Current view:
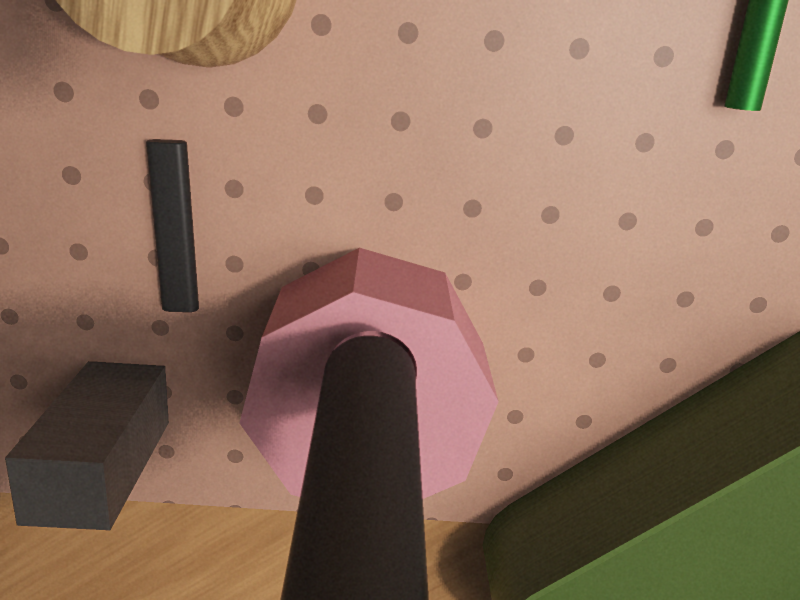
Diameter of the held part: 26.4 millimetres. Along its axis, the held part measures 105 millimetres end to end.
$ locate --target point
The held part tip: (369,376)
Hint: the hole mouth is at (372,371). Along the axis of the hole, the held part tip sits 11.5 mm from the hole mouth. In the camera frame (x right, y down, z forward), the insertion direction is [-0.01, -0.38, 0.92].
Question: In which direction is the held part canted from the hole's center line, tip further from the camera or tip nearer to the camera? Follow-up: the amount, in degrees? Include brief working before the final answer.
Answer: If it were straight, the held part would be seen about 29° from end-on
It's seen about 29° from end-on
Its back end leans 29 - 29 = 0°
Final answer: 0 degrees
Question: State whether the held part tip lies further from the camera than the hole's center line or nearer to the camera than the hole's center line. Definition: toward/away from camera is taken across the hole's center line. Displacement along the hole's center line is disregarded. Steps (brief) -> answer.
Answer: Tip at (369,376), hole at (372,371)
Gap along the axis ≈ 11.5 mm
Pushed straight in, it lands at (370,358)
Its miss has a component of 13.7 px nearer to the camera
Scale that way ≈ 2.9 px/mm
Offset = 13.7 / 2.9 = 4.7 mm
Final answer: nearer
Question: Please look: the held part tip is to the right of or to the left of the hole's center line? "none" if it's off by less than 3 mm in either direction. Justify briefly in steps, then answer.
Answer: Tip at (369,376), hole at (372,371)
Gap along the axis ≈ 11.5 mm
Pushed straight in, it lands at (370,358)
Its miss has a component of 1.9 px to the left
Scale that way ≈ 3.28 px/mm
Offset = 1.9 / 3.28 = 0.6 mm
Final answer: none
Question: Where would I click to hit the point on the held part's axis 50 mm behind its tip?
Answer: (362,485)
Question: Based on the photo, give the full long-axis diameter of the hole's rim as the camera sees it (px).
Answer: 90 px
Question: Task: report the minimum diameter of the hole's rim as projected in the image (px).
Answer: 79 px
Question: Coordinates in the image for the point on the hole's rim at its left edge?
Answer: (326,369)
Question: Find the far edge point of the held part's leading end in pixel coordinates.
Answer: (367,415)
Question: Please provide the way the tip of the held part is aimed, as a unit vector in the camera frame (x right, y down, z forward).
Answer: [-0.01, -0.38, 0.92]
